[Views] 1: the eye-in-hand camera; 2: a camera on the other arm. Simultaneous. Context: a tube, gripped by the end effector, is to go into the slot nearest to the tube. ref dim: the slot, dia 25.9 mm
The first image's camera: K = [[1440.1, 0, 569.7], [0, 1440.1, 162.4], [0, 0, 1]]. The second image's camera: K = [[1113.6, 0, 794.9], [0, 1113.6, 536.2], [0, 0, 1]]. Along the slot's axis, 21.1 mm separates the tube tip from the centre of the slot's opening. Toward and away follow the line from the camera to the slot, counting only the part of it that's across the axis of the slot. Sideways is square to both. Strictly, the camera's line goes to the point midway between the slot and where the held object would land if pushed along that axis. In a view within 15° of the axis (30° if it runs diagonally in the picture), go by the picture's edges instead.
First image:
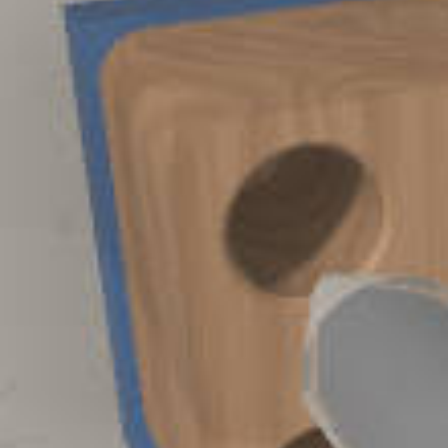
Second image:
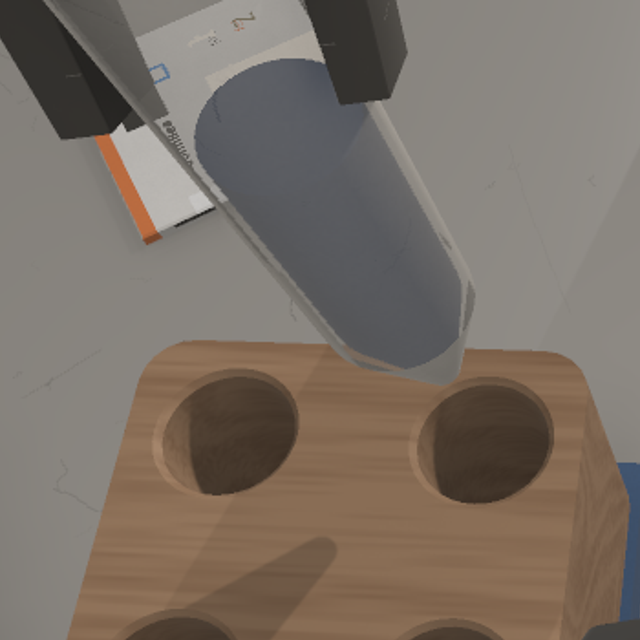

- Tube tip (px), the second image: [442, 369]
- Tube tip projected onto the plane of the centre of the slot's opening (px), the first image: [289, 241]
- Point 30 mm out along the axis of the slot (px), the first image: [377, 300]
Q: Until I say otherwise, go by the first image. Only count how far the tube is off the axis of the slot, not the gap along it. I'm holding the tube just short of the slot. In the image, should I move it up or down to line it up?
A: up
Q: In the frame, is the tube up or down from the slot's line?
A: It's down from the line in the frame.
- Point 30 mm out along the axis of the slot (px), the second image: [434, 363]
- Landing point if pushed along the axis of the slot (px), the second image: [474, 423]
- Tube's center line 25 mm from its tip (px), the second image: [391, 293]
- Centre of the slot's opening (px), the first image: [310, 226]
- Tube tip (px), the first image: [332, 293]
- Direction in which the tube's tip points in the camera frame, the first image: [-0.48, -0.33, 0.81]
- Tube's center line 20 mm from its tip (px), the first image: [383, 353]
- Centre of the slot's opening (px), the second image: [481, 440]
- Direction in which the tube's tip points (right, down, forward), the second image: [0.03, 0.34, 0.94]
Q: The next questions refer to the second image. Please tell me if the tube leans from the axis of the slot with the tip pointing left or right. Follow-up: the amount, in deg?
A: 2° right
